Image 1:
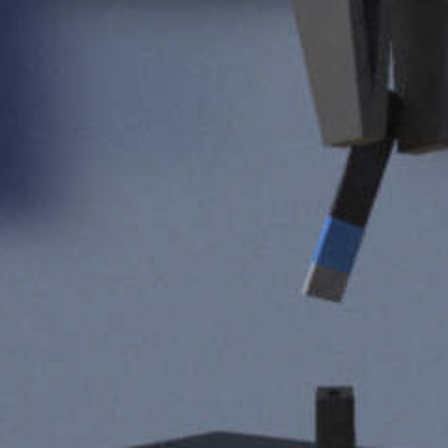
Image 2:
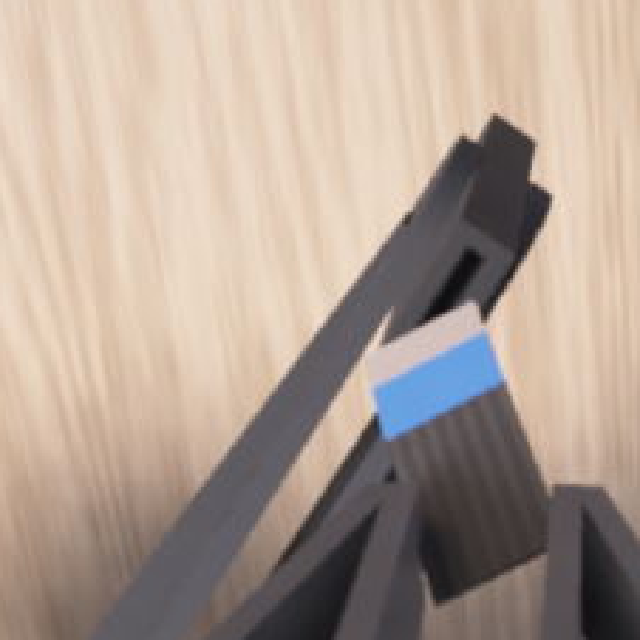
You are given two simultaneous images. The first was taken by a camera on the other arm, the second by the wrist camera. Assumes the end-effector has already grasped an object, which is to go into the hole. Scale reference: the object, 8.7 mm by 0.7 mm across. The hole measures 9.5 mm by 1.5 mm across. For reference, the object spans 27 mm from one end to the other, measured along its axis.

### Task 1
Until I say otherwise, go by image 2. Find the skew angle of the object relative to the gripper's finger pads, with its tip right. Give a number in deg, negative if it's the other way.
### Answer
-14.4
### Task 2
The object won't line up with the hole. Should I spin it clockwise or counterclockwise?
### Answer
Spin it 31.9° counterclockwise.
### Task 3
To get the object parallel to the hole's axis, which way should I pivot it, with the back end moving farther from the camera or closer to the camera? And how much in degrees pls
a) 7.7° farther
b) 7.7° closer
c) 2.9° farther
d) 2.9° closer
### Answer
b
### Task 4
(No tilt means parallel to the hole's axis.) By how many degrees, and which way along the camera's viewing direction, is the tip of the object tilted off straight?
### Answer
7.7° toward the camera
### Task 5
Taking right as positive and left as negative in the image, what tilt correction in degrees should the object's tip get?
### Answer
18.5°
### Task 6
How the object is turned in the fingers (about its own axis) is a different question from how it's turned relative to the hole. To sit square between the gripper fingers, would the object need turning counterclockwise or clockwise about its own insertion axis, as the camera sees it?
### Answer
Clockwise
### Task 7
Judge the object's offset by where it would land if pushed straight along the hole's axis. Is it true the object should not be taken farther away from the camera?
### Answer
No
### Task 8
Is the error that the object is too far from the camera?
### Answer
No
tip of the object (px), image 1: (321, 298)
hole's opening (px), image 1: (334, 391)
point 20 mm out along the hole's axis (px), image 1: (332, 232)
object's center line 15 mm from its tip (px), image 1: (360, 184)
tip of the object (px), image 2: (419, 332)
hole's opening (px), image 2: (444, 307)
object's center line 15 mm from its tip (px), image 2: (461, 457)
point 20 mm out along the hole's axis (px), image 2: (416, 402)
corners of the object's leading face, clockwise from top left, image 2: (361, 357), (473, 300), (477, 307), (366, 364)
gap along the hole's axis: 11.8 mm
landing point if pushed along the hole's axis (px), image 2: (435, 281)
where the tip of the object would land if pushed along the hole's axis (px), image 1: (322, 390)
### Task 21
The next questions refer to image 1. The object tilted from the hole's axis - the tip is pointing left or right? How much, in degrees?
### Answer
19.9° left
